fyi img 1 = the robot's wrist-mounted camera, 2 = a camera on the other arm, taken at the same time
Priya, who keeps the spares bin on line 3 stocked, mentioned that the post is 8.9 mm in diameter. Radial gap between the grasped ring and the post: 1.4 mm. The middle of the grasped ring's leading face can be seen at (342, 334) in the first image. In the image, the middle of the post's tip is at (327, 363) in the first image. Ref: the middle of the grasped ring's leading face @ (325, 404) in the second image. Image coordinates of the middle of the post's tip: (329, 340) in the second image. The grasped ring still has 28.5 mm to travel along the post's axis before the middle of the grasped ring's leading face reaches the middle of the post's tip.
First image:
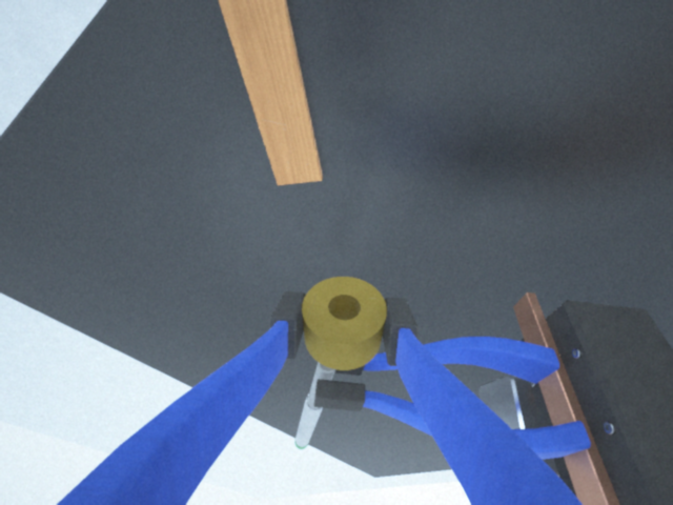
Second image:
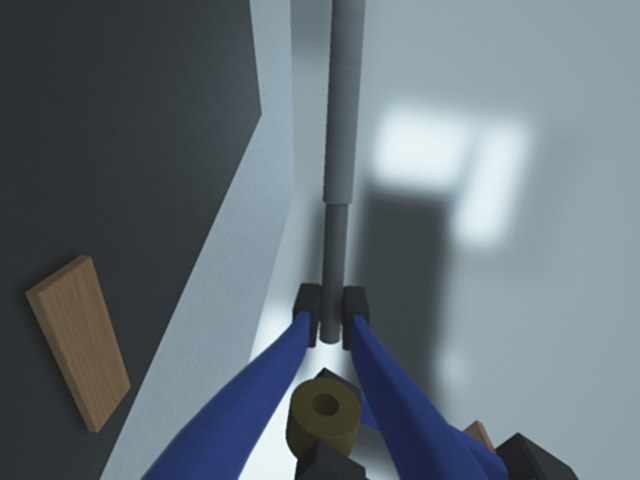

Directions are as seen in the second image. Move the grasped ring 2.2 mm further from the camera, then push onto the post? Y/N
No. Swing the grasped ring's tail end 6.4° to the right and 8.2° nearer to the camera, pivoting on its leading end. Then make that move, and guide it straight on.
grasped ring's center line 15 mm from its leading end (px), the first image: (344, 311)
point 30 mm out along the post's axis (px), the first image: (338, 332)
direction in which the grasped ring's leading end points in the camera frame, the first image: [-0.02, 0.74, 0.67]
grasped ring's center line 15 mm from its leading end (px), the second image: (320, 430)
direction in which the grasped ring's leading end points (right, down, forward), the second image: [0.15, -0.93, -0.33]
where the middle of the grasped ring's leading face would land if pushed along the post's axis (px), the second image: (328, 342)
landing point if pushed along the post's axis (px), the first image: (332, 363)
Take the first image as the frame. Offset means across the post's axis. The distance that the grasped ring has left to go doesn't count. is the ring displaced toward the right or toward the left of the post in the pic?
toward the right
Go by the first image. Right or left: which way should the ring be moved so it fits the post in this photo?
left
